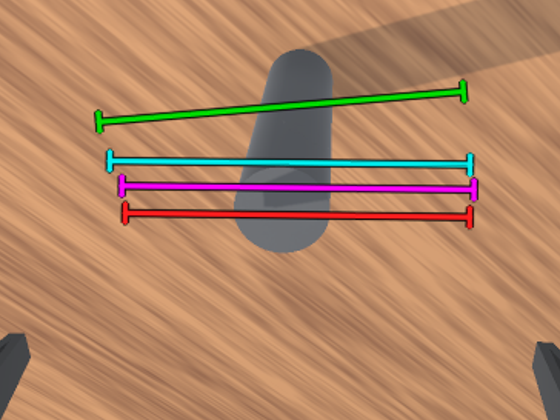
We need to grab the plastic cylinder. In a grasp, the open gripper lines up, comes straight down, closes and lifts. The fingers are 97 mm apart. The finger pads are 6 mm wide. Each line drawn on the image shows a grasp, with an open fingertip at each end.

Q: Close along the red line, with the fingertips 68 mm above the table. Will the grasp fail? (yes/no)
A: yes
